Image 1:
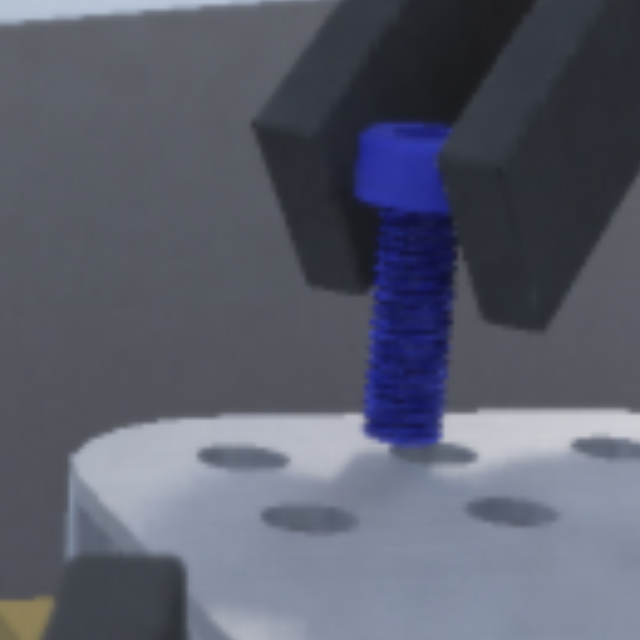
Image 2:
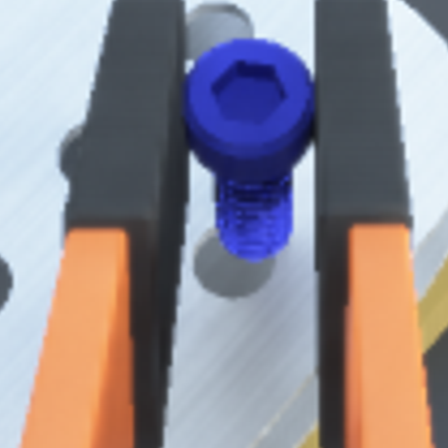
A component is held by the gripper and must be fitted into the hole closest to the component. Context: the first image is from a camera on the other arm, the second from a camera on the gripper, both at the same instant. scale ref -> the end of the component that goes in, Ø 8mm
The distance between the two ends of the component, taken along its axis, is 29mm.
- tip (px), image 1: (401, 435)
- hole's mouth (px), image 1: (434, 453)
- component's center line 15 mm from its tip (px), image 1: (414, 281)
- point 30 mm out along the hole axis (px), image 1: (462, 144)
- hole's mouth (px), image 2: (233, 259)
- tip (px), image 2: (254, 226)
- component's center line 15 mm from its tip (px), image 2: (251, 161)
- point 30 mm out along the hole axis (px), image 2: (223, 124)
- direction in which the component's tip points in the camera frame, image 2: [-0.05, 0.59, 0.81]
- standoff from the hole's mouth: 1.8 mm
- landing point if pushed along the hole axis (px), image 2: (254, 233)
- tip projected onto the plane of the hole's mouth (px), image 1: (399, 454)

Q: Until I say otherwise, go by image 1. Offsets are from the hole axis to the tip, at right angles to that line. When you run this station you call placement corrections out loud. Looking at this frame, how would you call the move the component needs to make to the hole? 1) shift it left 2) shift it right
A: 2

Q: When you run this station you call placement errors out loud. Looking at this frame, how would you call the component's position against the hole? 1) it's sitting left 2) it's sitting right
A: 1

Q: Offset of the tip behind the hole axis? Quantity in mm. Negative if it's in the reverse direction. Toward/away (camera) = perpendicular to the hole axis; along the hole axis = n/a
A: -1.4
